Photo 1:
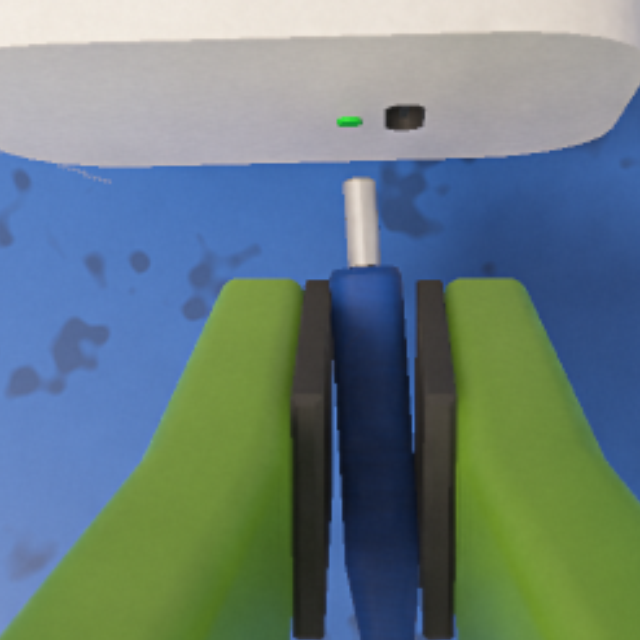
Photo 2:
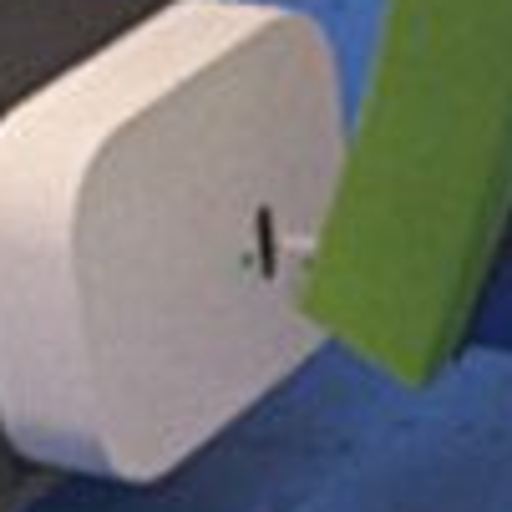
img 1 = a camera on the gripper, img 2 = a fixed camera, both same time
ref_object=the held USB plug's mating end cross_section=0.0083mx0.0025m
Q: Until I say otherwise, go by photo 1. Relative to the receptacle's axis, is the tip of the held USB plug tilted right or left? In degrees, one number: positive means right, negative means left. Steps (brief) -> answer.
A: Tip at (359, 186)
30 mm back along its center line: (384, 586)
If it were straight, that would be at (369, 587)
The difference has a component of 14.8 px right
At about 13.55 px/mm, that's 14.8 / 13.55 = 1.1 mm
Its tail end leans asin(1.1 / 30) = 2° that way, so its tip points left
=> -2
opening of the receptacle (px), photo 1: (404, 118)
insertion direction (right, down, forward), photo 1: [-0.03, -0.97, 0.26]
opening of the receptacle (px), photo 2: (266, 242)
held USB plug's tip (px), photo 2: (290, 269)
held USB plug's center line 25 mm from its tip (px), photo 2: (496, 299)
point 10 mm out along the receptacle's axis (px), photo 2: (344, 255)
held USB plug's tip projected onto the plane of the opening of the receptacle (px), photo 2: (248, 262)
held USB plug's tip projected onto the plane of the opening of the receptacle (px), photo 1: (358, 121)
